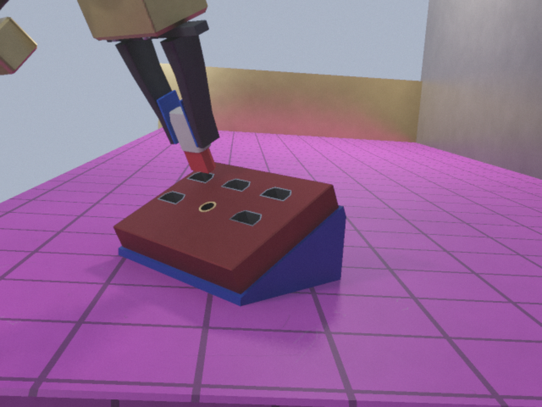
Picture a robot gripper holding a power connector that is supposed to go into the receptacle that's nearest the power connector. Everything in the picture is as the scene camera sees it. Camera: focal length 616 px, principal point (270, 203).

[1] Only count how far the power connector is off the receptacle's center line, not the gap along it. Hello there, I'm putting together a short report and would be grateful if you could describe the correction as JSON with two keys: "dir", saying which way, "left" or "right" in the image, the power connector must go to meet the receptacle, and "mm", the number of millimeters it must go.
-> {"dir": "left", "mm": 3.9}
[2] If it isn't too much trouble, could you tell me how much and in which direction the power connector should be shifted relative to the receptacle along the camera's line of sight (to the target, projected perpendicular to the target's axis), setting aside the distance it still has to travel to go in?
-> 6.8 mm away from the camera
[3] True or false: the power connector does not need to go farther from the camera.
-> False
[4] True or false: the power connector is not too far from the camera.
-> True
